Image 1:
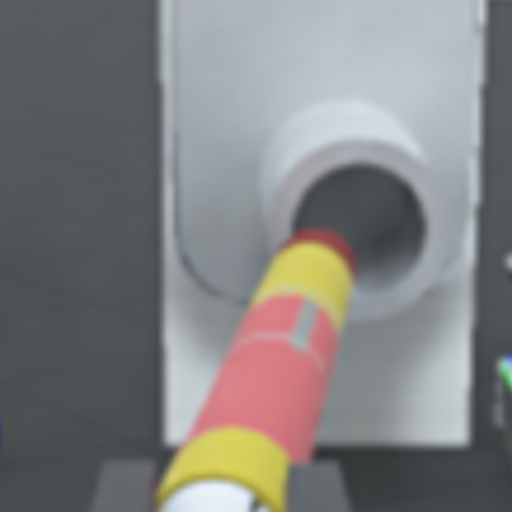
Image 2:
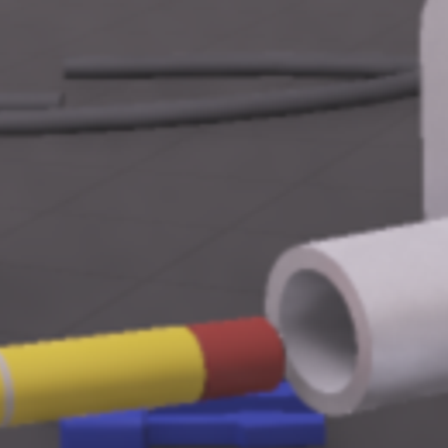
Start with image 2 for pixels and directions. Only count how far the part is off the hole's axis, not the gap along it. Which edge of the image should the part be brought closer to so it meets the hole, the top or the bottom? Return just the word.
top

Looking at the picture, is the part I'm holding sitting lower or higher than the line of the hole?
lower

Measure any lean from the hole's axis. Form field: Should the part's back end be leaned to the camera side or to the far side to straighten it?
The back end should be leaned 5° to the camera side.

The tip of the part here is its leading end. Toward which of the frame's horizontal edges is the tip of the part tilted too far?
Toward the bottom edge

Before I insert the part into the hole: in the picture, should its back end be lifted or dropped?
Dropped

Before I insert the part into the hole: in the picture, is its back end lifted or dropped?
Lifted

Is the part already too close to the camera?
No

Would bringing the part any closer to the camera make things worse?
No
